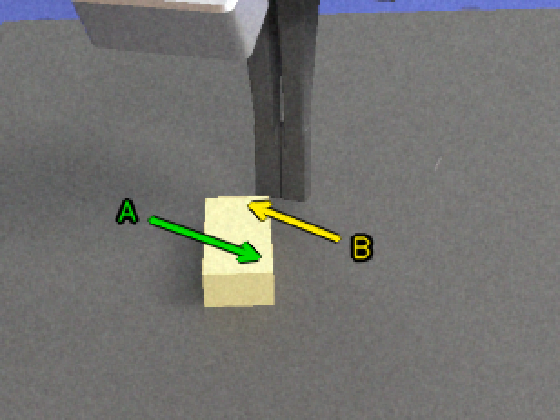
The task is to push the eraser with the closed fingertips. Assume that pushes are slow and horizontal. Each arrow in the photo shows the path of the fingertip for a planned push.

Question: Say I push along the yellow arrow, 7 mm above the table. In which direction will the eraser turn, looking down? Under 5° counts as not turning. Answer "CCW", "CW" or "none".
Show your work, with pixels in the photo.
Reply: The push goes from [337, 238] to [252, 205].
In the photo, it goes mostly left.
The center of mass is at [238, 248].
The push's line passes above the center of mass.
Pushing left, above the center of mass, turns it counterclockwise.
Answer: CCW
